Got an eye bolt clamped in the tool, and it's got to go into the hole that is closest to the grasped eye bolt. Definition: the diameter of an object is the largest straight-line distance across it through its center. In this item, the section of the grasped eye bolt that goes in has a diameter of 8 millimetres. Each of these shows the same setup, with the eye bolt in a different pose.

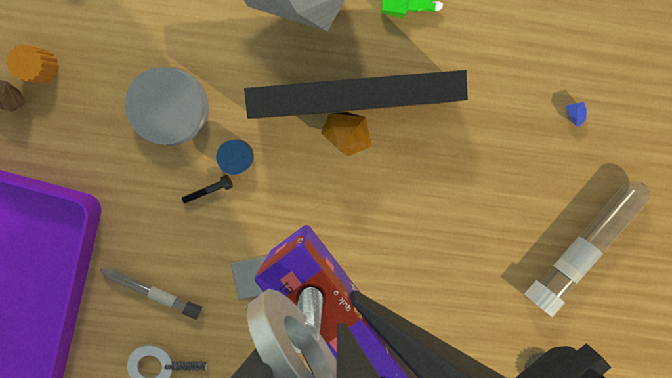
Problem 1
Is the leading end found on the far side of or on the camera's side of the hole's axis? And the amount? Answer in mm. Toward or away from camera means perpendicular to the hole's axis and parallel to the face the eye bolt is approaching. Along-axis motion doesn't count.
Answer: 0.0 mm

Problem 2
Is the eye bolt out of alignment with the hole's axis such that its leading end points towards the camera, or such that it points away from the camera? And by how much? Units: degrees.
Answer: 0 degrees

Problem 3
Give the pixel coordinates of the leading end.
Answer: [311, 298]

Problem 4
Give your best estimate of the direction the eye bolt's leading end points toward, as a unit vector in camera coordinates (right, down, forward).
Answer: [0.01, -0.10, 1.00]

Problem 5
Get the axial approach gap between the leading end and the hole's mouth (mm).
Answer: 0.1 mm

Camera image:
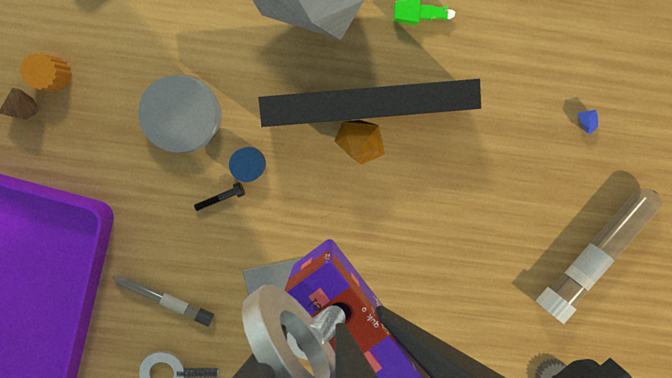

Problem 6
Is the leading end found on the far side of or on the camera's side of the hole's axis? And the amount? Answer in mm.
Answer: Far side, 0.2 mm

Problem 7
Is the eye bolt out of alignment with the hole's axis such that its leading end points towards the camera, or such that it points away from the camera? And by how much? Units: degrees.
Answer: Away, 9 degrees

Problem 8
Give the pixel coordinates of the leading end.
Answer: [333, 317]

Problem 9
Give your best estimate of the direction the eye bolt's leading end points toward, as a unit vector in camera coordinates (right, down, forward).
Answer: [0.19, 0.06, 0.98]

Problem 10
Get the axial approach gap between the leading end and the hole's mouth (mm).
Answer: 1.7 mm

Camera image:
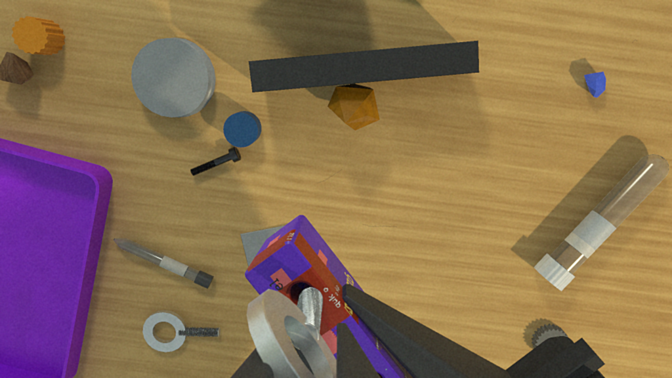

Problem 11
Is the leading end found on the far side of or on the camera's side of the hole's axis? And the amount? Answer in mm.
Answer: 0.0 mm

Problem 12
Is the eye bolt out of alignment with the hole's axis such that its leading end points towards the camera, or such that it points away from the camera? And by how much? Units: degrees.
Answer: Away, 5 degrees

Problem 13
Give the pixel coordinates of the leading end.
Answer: [311, 298]

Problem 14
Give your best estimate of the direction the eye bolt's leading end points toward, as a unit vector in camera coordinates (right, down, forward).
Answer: [0.01, -0.10, 1.00]

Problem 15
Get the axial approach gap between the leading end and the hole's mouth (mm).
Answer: 0.9 mm

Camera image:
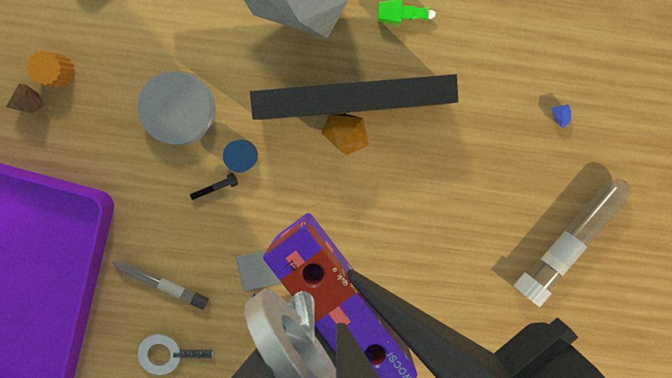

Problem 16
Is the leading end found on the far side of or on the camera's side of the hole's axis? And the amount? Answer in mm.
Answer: Far side, 3.4 mm

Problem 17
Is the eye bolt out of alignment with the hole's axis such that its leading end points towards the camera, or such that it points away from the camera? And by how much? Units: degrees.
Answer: Away, 2 degrees

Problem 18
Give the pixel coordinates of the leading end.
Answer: [302, 302]

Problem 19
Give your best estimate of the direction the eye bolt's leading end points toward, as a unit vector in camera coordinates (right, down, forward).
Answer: [-0.04, -0.06, 1.00]

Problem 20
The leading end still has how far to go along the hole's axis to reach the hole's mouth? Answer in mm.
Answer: Unclear when looking along the axis: about 18 to 39 mm. A side view would settle it.

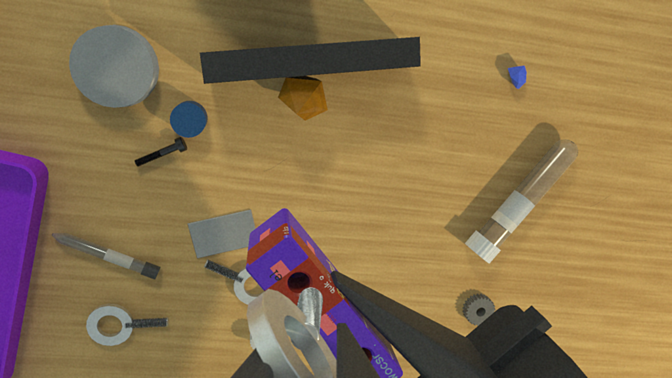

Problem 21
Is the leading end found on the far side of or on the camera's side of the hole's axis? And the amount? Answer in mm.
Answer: Camera's side, 1.2 mm

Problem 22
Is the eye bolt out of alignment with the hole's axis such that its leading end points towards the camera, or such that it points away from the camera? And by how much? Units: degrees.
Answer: Away, 8 degrees

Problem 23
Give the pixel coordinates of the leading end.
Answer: [311, 298]

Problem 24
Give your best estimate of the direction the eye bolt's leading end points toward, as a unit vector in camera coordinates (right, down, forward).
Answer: [0.01, -0.10, 1.00]

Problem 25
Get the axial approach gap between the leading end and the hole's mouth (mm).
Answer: 16.8 mm

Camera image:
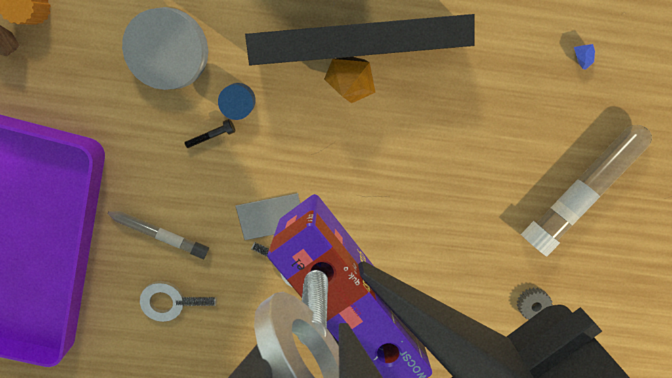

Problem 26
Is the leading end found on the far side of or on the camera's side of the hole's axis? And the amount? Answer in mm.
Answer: Camera's side, 1.5 mm

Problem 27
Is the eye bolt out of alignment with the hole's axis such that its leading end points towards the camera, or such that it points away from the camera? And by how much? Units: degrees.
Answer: 0 degrees

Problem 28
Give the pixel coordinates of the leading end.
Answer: [316, 281]

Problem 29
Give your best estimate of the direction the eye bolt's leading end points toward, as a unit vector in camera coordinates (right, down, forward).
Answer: [0.00, -0.25, 0.97]

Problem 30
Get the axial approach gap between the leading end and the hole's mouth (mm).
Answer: 9.4 mm

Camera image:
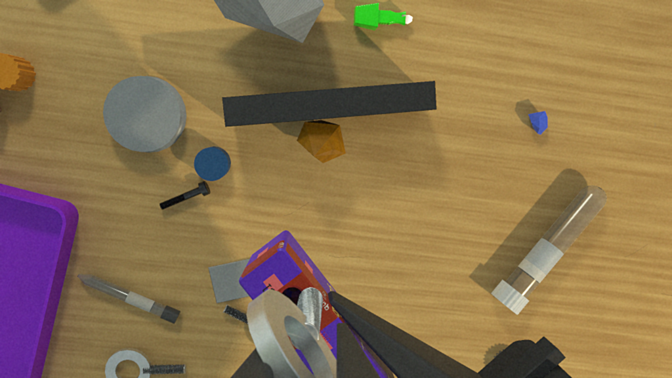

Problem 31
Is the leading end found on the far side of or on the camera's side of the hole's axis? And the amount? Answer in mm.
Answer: Camera's side, 4.6 mm

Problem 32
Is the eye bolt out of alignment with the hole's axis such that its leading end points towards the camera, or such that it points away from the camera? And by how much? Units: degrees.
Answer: Towards, 1 degree

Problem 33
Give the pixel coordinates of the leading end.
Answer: [311, 298]

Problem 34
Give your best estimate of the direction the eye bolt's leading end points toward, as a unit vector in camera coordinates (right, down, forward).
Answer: [0.01, -0.10, 1.00]

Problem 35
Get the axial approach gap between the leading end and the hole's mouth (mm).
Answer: 13.5 mm

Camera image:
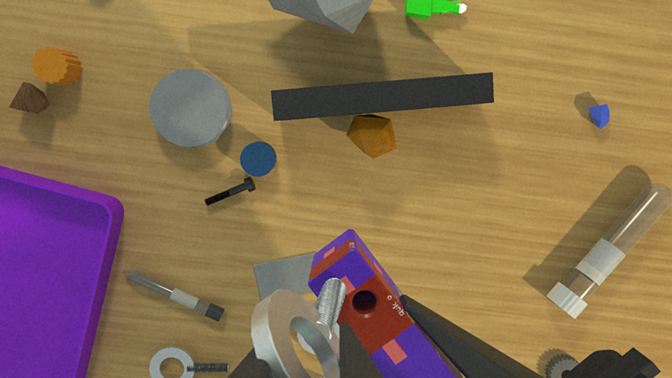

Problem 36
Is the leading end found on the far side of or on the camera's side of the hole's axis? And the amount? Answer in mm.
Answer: Camera's side, 5.7 mm

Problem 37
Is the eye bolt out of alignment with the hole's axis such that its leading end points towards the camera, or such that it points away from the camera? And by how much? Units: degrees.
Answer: Towards, 5 degrees

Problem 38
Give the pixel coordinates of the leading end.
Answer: [334, 288]

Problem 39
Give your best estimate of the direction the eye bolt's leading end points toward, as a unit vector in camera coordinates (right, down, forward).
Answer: [0.14, -0.18, 0.97]

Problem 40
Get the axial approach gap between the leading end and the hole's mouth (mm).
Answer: 0.9 mm
